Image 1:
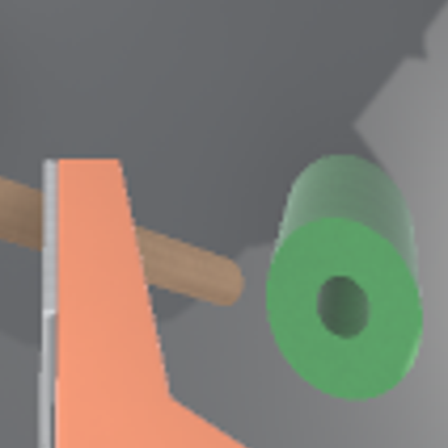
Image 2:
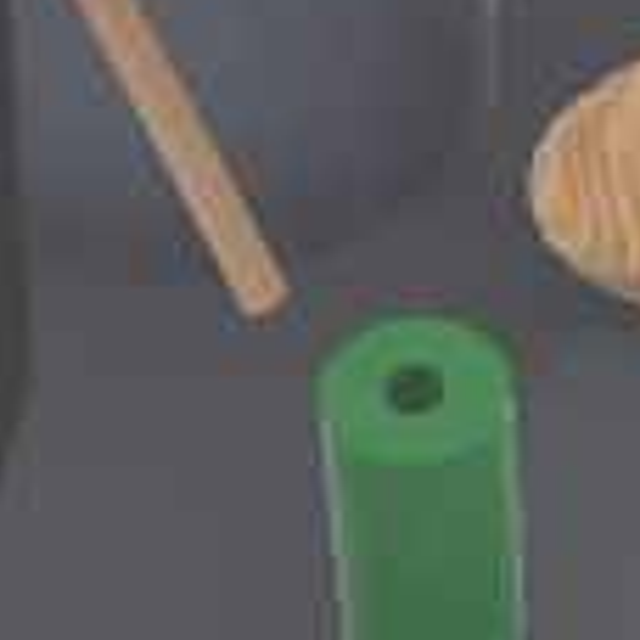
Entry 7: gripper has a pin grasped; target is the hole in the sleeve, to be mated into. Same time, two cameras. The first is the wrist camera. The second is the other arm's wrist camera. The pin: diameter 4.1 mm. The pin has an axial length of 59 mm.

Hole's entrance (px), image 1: (343, 306)
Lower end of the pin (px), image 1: (224, 281)
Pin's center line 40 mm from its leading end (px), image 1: (15, 212)
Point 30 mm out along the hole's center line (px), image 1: (333, 426)
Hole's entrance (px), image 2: (414, 389)
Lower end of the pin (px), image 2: (266, 300)
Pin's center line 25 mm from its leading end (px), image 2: (135, 52)
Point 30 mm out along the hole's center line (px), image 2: (393, 137)
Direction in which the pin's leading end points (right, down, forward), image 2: [0.39, 0.84, 0.37]
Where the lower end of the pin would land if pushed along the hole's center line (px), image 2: (275, 374)
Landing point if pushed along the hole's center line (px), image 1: (234, 255)
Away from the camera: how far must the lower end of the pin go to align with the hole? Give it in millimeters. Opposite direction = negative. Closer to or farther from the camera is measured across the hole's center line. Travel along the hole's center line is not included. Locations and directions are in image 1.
0
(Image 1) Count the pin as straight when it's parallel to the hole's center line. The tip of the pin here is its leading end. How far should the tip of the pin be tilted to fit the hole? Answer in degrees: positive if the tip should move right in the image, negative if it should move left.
-23.9°
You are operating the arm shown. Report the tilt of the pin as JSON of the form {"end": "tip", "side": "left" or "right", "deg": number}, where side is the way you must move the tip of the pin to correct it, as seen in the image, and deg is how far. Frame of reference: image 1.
{"end": "tip", "side": "left", "deg": 23.9}
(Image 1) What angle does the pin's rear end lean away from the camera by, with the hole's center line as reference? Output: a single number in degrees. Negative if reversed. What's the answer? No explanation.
-14.6
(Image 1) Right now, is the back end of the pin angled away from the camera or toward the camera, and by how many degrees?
Toward the camera, 14.6 degrees
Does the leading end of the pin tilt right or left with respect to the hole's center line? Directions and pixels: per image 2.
Right
